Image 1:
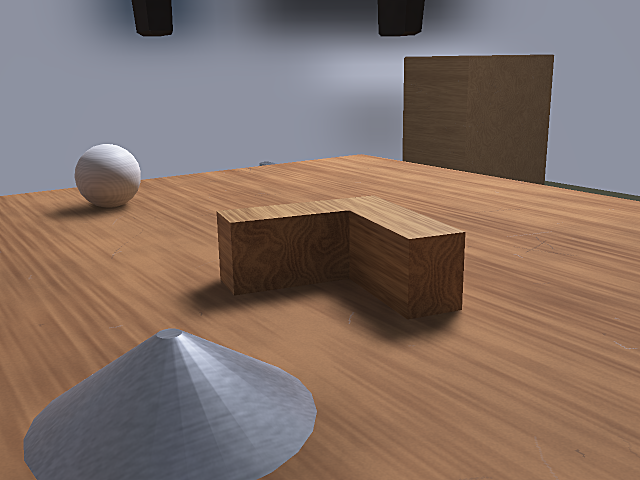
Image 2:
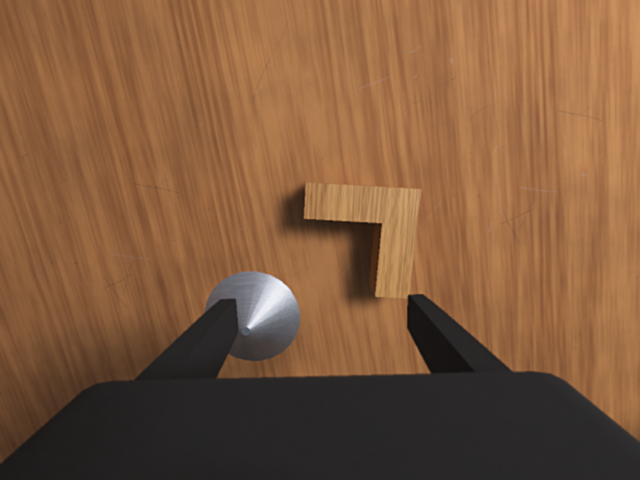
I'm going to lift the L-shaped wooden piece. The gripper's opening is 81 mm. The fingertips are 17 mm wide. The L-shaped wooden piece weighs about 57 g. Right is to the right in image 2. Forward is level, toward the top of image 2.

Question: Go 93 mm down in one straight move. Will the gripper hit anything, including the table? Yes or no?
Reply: Yes
